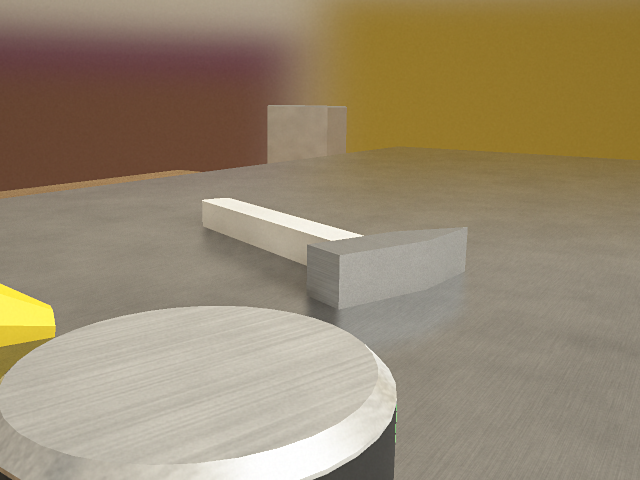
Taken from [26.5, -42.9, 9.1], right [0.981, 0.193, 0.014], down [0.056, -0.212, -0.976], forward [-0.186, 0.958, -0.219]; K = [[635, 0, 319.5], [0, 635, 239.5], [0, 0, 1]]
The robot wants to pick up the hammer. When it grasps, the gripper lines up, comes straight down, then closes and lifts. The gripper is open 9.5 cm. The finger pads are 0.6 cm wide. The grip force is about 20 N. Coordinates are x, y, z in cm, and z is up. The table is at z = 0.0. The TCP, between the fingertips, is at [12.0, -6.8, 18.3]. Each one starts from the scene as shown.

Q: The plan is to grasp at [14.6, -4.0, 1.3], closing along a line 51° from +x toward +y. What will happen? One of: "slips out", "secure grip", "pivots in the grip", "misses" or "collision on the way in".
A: pivots in the grip

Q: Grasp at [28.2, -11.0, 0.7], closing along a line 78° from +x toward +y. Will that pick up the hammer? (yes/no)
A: no
